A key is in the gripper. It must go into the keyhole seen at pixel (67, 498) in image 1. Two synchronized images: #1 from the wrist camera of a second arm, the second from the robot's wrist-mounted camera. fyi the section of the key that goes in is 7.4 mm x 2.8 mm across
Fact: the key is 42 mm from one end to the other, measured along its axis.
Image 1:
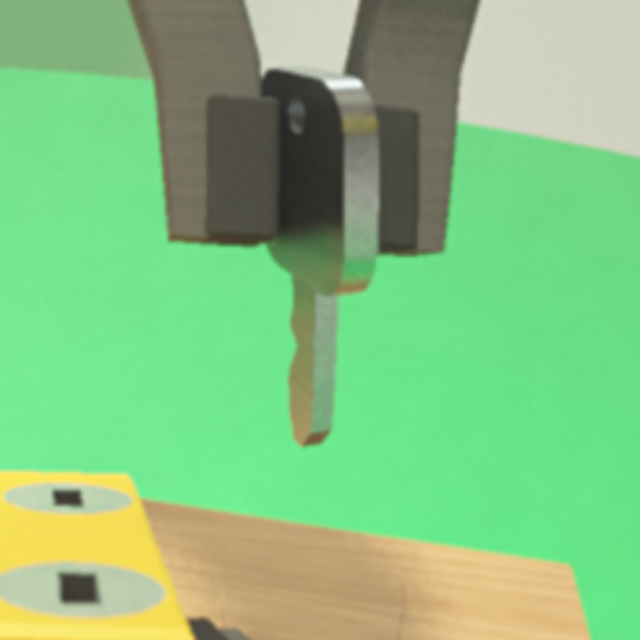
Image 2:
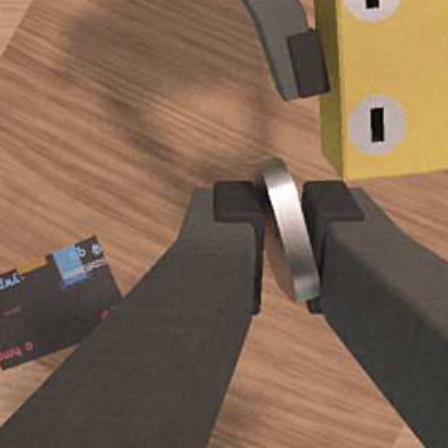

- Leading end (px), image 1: (307, 442)
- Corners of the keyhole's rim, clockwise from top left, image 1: (52, 488), (81, 489), (84, 507), (53, 506)
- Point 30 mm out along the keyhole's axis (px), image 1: (75, 200)
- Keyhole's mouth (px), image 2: (377, 124)
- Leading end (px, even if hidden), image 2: (250, 209)
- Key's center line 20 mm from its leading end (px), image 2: (267, 219)
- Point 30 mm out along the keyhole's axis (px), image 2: (425, 160)
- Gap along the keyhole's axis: 3.8 mm
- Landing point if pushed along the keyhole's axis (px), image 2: (249, 203)
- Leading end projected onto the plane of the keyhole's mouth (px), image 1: (305, 473)
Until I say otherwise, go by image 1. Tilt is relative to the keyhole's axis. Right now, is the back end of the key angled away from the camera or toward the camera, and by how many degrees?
Toward the camera, 15 degrees
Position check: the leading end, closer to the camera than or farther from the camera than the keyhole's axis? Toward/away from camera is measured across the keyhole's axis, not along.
Farther
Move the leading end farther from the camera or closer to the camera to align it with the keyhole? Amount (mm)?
19.6 mm closer
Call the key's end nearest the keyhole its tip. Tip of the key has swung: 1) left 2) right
2
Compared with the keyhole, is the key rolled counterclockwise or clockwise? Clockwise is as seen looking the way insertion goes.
Counterclockwise
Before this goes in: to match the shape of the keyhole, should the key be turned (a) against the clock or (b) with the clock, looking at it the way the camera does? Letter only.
b
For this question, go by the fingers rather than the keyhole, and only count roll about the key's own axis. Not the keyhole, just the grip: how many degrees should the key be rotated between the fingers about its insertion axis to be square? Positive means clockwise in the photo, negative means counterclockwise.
16°
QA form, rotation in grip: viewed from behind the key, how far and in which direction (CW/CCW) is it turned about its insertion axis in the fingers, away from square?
16° CCW
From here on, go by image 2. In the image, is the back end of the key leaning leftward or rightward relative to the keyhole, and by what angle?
Rightward, 4°
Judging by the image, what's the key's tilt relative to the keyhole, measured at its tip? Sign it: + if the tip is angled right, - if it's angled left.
-4°
